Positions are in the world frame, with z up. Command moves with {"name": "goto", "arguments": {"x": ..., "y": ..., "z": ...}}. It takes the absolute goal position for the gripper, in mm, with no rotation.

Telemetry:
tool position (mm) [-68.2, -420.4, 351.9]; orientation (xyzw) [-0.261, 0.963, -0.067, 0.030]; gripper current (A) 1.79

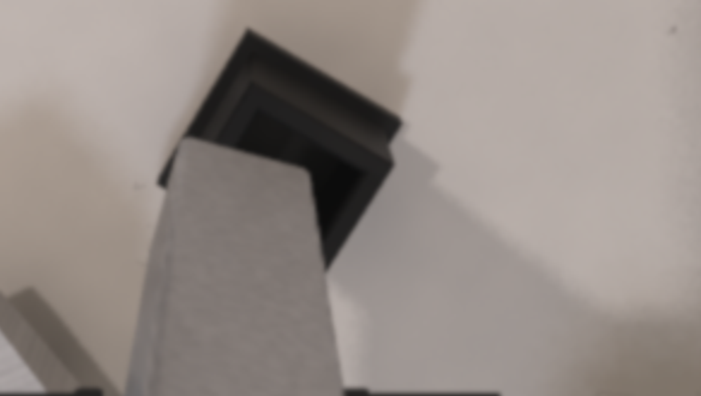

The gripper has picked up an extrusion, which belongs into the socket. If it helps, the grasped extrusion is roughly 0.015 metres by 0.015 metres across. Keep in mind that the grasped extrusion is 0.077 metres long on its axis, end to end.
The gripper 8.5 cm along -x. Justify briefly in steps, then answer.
Now at [-68.2, -420.4, 351.9]
Move by [-85.0, 0.0, 0.0]
x: -68.2 - 85.0 = -153.2
y: -420.4 + 0.0 = -420.4
z: 351.9 + 0.0 = 351.9
=> {"name": "goto", "arguments": {"x": -153.2, "y": -420.4, "z": 351.9}}
